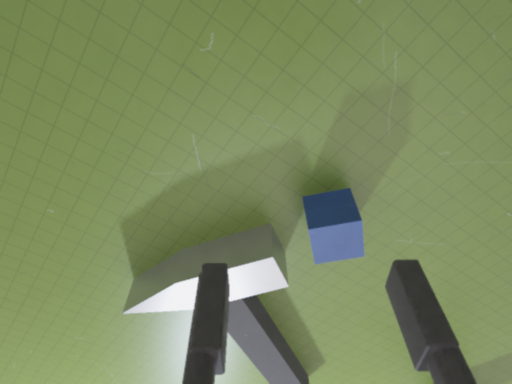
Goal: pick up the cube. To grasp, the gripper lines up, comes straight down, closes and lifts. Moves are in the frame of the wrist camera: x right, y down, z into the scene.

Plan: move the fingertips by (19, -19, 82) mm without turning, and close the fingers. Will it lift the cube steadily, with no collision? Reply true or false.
true
